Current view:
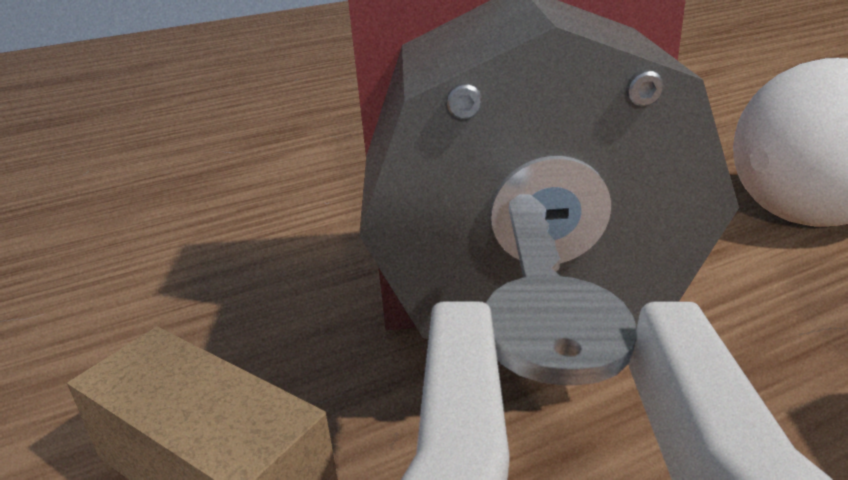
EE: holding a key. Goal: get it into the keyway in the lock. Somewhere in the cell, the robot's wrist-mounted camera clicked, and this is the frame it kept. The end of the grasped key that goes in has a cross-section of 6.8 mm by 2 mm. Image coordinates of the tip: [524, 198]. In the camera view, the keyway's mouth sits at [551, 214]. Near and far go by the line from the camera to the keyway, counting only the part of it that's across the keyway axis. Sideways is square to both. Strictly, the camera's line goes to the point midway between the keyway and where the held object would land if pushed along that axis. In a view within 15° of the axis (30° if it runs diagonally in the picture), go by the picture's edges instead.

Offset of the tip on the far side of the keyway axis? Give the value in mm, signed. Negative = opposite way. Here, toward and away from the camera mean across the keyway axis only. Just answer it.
-8.0
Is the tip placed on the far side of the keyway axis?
no
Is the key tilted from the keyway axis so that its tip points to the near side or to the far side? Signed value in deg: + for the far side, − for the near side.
0
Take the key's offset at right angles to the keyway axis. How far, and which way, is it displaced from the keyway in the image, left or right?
3.9 mm left
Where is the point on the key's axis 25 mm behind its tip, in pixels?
[542, 268]
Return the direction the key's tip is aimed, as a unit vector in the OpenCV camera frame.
[0.00, -0.52, 0.85]
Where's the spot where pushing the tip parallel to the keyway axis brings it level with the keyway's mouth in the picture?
[521, 190]
